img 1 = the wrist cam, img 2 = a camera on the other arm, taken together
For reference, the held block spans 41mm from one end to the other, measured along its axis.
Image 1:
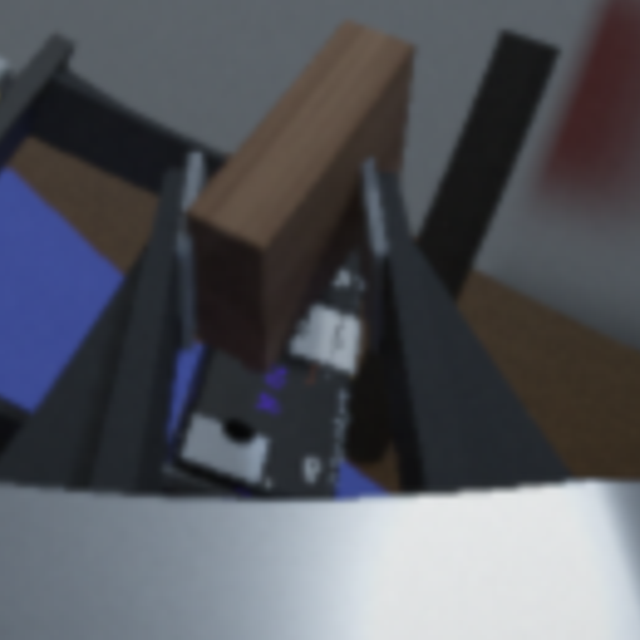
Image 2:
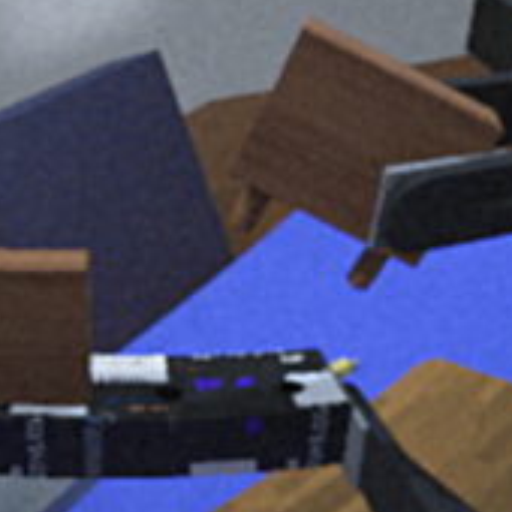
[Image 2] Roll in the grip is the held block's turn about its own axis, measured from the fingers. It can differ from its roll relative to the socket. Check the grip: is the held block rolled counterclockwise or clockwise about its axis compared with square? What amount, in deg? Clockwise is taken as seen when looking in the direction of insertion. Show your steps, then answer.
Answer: Across its leading end, its midline runs from (229, 218) to (367, 289)
Square in the fingers, that would run from (230, 242) to (360, 265)
So it's rolled about 30° clockwise
=> 30° clockwise
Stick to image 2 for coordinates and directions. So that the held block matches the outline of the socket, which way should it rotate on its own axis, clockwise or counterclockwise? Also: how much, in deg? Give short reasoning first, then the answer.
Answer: Across its leading end, its midline runs from (229, 218) to (367, 289)
Matched to the socket, that would run from (227, 232) to (364, 274)
So it's rolled about 19° clockwise
=> 19° counterclockwise
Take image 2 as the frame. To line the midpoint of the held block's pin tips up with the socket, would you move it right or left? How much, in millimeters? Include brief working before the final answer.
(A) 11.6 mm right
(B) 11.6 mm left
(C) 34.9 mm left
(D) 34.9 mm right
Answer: Leading end at (299, 255), socket at (231, 391)
Gap along the axis ≈ 30.2 mm
Pushed straight in, it lands at (287, 389)
Its miss has a component of 56.6 px right
Scale that way ≈ 4.89 px/mm
Offset = 56.6 / 4.89 = 11.6 mm
=> B
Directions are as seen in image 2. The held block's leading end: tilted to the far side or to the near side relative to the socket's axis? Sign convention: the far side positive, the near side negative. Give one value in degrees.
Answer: 12
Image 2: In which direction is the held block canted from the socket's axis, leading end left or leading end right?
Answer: Left
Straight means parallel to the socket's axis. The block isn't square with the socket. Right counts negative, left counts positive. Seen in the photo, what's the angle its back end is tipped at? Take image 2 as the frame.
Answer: -24°
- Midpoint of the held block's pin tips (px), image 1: (303, 297)
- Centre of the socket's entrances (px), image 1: (251, 384)
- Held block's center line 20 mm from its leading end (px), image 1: (306, 220)
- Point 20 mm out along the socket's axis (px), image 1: (294, 303)
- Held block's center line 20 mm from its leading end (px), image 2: (350, 170)
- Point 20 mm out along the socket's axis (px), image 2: (236, 304)
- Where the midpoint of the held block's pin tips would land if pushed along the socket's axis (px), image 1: (234, 426)
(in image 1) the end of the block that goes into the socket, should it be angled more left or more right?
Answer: left
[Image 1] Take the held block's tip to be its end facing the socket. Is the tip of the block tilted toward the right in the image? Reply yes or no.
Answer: yes
